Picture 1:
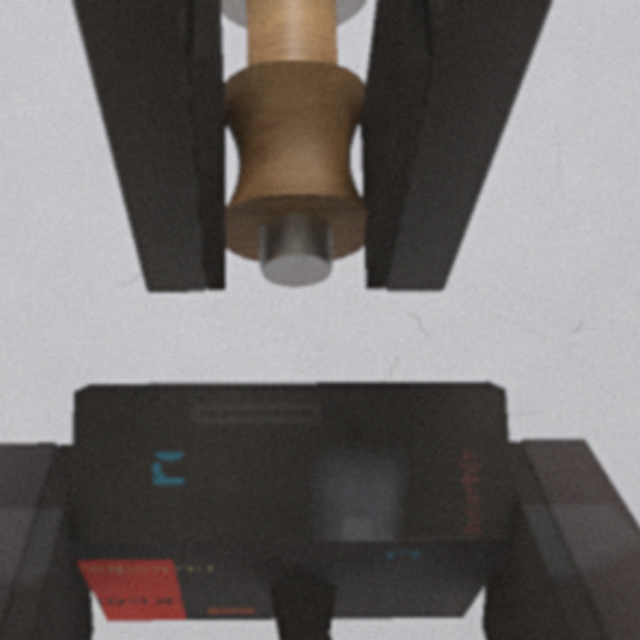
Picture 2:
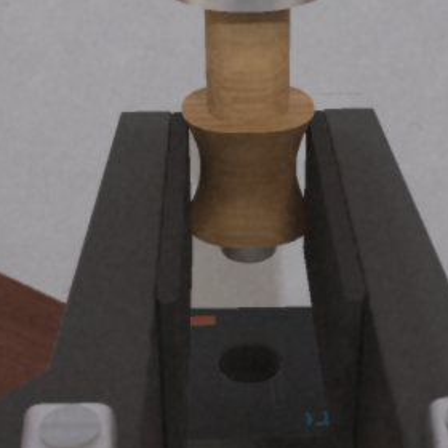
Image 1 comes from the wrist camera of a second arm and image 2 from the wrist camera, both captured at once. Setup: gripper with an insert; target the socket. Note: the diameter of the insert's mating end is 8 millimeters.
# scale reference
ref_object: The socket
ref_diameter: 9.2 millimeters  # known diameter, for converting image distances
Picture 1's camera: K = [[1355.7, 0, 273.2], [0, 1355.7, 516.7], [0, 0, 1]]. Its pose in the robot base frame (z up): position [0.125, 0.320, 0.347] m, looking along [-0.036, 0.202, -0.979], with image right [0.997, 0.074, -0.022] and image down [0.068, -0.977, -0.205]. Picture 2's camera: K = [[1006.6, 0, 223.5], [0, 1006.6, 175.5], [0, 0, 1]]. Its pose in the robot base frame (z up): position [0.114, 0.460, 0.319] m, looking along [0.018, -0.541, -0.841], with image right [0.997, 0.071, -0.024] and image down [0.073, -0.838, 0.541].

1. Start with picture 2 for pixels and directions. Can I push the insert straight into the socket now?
Yes. It's lined up and straight, so push it straight in.
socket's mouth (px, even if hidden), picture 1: (300, 441)
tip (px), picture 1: (296, 271)
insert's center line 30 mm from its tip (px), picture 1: (291, 38)
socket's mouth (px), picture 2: (249, 361)
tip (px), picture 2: (248, 248)
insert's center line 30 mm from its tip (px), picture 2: (247, 43)
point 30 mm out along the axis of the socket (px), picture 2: (248, 182)
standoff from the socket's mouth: 19.7 mm
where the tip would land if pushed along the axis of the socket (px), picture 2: (249, 361)
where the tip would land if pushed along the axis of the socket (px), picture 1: (299, 440)
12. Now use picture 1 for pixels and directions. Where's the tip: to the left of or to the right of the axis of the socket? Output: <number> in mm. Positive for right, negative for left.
-0.1
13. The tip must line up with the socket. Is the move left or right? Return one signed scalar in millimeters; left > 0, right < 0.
-0.1
